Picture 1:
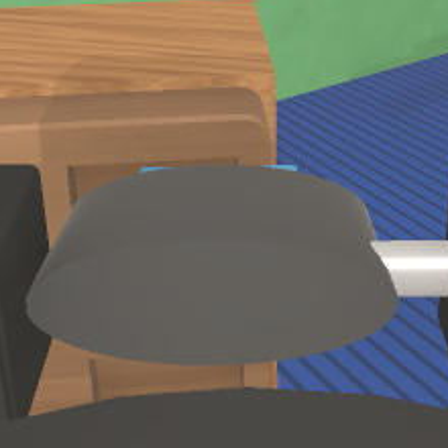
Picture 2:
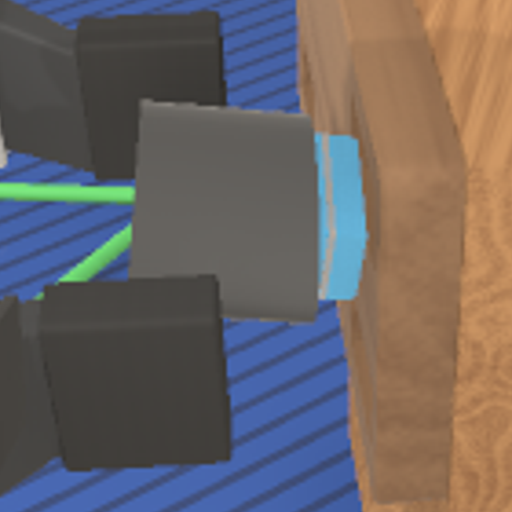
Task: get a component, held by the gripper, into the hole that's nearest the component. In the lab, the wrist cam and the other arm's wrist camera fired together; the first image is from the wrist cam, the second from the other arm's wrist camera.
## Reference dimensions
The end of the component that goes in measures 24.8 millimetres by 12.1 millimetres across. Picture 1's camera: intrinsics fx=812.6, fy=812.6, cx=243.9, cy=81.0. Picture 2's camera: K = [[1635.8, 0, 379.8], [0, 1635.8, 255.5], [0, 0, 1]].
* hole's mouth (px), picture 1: (155, 201)
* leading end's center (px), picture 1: (219, 199)
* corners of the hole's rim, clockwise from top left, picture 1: (66, 165), (237, 157), (239, 235), (75, 244)
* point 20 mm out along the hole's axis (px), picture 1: (151, 272)
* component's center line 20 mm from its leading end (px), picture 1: (215, 254)
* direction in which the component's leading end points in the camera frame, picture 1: [0.00, -0.25, 0.97]
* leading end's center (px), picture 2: (356, 217)
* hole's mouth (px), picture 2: (362, 180)
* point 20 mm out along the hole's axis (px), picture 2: (235, 189)
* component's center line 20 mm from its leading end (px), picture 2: (224, 207)
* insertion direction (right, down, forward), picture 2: [0.99, -0.08, 0.12]
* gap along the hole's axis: 2.3 mm
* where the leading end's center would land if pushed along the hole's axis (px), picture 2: (372, 215)
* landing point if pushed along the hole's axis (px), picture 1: (219, 192)
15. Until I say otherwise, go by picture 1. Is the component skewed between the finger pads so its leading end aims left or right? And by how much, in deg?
0.1° right
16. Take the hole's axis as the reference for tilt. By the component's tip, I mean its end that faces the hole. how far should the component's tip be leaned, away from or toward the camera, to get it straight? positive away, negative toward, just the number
-7.5°
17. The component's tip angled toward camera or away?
away
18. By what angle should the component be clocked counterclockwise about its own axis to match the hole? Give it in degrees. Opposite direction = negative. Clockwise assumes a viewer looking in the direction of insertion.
0.6
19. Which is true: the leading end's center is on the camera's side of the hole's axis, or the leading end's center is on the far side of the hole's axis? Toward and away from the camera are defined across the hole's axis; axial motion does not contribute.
camera's side
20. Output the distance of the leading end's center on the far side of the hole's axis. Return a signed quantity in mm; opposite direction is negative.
-1.5
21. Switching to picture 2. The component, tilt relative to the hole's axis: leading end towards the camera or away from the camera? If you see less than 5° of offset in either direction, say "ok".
ok
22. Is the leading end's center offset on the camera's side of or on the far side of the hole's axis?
camera's side
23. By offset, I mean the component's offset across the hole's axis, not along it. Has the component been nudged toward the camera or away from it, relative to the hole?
Toward it
